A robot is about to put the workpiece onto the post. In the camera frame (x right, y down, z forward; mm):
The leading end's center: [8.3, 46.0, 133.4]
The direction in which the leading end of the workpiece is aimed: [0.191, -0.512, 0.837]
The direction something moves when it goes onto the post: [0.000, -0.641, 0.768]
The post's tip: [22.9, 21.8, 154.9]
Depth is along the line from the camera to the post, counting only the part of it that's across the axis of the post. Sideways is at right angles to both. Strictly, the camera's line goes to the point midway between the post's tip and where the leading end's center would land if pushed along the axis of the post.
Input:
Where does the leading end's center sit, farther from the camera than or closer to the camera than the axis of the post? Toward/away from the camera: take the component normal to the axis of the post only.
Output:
farther
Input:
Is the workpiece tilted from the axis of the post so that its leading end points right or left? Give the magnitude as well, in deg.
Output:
right, 10°
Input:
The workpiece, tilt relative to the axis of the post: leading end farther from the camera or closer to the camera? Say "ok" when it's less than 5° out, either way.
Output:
farther
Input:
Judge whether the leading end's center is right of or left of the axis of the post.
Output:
left
